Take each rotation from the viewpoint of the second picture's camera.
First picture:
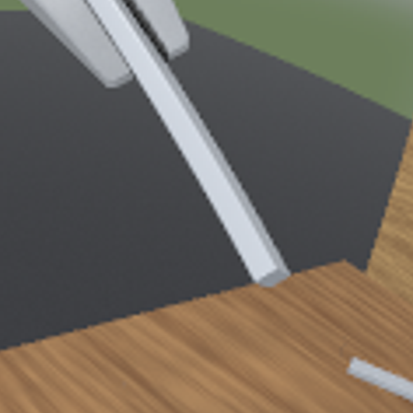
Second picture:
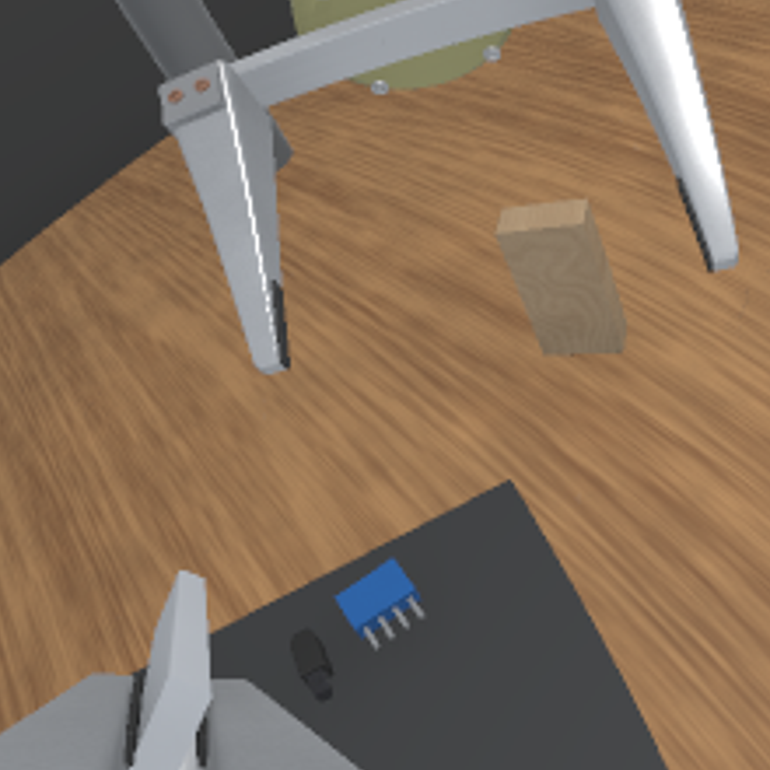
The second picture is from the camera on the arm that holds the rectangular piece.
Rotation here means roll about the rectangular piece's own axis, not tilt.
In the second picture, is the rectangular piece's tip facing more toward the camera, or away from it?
away
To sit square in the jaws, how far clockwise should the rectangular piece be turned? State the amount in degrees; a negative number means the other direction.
-20
